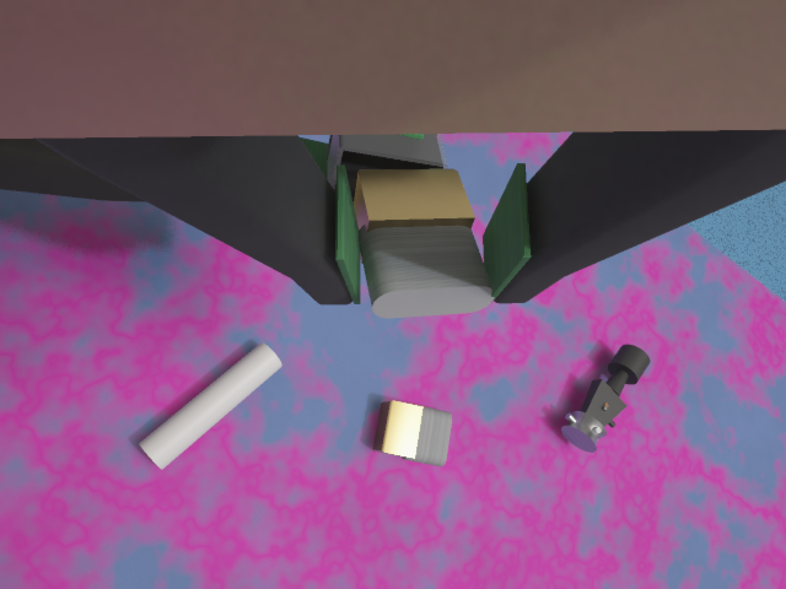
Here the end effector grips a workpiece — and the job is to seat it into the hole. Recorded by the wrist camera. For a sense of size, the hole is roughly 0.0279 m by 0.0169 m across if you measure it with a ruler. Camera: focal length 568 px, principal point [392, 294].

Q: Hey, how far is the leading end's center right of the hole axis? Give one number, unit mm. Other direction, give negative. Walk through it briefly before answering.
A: Leading end at [402, 190], hole at [386, 183]
Gap along the axis ≈ 4.3 mm
Pushed straight in, it lands at [401, 180]
Its miss has a component of 14.8 px right
Scale that way ≈ 3.6 px/mm
Offset = 14.8 / 3.6 = 4.1 mm
Answer: 4.1

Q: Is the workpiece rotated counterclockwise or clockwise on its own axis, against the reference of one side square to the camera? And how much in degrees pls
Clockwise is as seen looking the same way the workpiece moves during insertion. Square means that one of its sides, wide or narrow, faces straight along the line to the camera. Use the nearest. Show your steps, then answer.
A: Across its leading end, its midline runs from [356, 191] to [447, 190]
Square to the camera, that would run from [358, 204] to [448, 177]
So it's rolled about 21° clockwise
Answer: clockwise, 21°

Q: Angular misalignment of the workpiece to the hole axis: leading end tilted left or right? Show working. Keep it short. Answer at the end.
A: Leading end at [402, 190]
30 mm back along its center line: [427, 275]
If it were straight, that would be at [414, 271]
The difference has a component of 12.0 px right
At about 4.16 px/mm, that's 12.0 / 4.16 = 2.9 mm
Its tail end leans asin(2.9 / 30) = 6° that way, so its leading end points left
Answer: left

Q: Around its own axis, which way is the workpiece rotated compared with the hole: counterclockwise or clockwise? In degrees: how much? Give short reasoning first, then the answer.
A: Across its leading end, its midline runs from [356, 191] to [447, 190]
Matched to the hole, that would run from [357, 187] to [445, 193]
So it's rolled about 6° counterclockwise
Answer: counterclockwise, 6°

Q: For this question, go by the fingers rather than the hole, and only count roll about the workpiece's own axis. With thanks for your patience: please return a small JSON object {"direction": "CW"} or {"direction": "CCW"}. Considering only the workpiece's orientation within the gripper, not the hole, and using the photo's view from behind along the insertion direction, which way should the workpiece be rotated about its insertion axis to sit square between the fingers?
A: {"direction": "CCW"}

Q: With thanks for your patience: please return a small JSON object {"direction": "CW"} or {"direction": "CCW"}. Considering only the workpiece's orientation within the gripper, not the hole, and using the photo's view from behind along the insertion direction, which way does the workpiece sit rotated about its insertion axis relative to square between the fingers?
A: {"direction": "CW"}

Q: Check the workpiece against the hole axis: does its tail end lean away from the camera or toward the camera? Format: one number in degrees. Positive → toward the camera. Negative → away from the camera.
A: -5

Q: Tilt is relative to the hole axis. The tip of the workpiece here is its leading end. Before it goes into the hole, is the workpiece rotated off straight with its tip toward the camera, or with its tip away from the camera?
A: It's rotated with its tip toward the camera.

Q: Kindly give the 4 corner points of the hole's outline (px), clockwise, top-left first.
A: [343, 150], [443, 167], [425, 213], [331, 199]

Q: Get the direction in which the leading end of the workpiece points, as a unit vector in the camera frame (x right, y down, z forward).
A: [-0.19, -0.80, 0.58]

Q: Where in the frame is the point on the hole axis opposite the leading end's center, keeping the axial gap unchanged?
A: [388, 193]

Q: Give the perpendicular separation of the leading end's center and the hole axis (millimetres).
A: 4.1 mm
